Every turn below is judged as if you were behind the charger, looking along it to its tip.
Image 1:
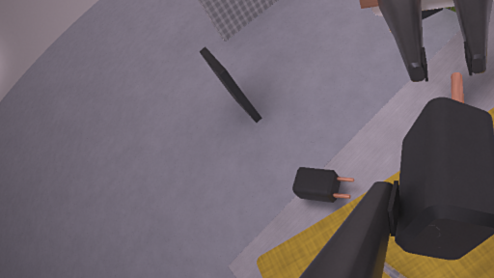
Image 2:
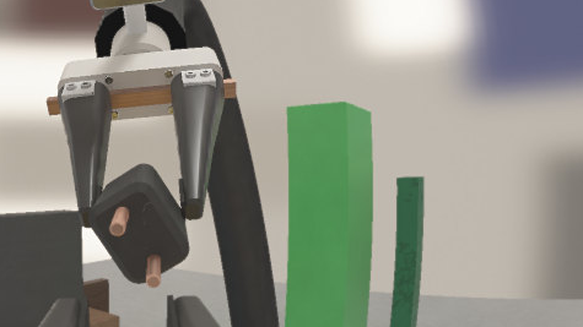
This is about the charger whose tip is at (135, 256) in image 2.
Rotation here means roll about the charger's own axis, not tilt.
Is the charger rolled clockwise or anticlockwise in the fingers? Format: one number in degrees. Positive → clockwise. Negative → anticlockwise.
+27.5
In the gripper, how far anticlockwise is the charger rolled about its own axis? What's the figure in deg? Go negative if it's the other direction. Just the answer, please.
-27.5
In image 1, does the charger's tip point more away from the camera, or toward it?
away
